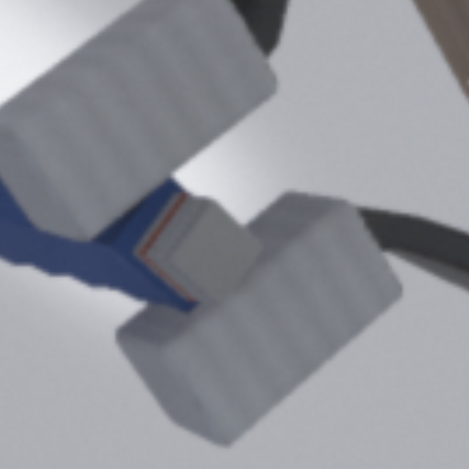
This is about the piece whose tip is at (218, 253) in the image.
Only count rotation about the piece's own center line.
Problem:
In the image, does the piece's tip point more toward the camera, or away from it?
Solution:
toward
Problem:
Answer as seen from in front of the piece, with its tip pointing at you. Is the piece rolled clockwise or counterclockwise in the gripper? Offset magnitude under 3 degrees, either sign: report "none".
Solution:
counterclockwise
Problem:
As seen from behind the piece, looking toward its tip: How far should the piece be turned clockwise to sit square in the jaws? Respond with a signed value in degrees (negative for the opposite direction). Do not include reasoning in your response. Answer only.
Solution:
-15
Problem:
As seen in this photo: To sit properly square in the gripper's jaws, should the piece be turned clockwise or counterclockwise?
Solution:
clockwise
